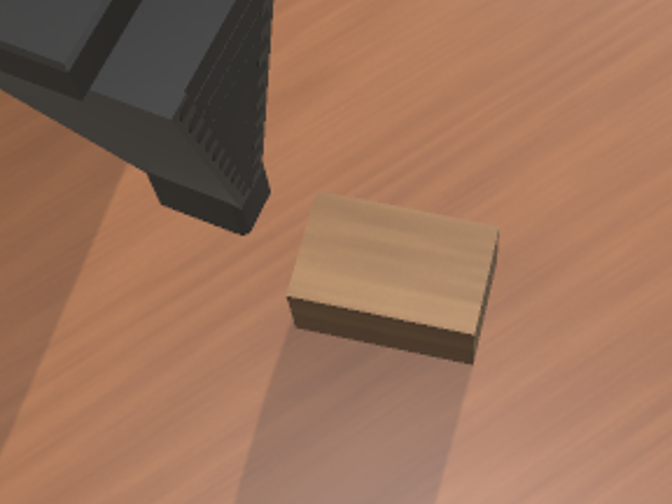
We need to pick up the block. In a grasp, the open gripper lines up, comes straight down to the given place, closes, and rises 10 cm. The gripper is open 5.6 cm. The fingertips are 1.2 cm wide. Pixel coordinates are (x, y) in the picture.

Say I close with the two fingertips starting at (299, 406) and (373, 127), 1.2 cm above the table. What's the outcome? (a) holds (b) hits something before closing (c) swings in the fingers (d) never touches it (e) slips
a
